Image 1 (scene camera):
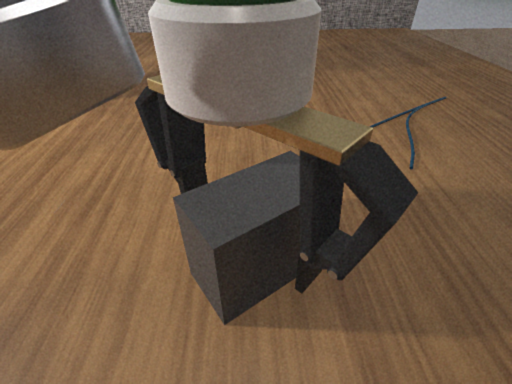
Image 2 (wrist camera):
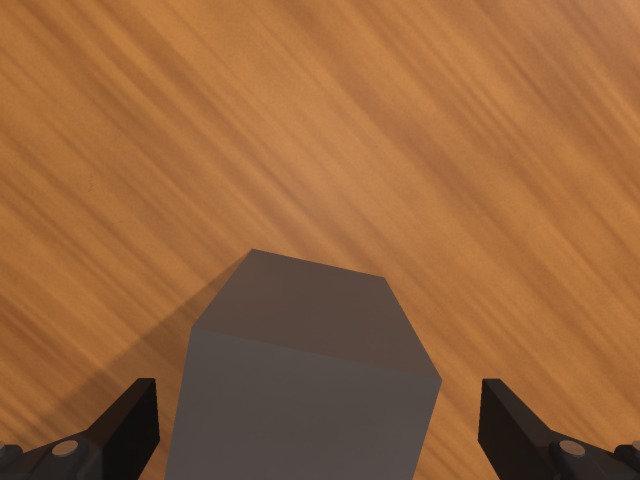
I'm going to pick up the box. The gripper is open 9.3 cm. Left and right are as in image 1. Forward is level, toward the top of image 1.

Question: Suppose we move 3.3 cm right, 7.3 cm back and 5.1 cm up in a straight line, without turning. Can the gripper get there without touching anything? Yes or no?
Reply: No
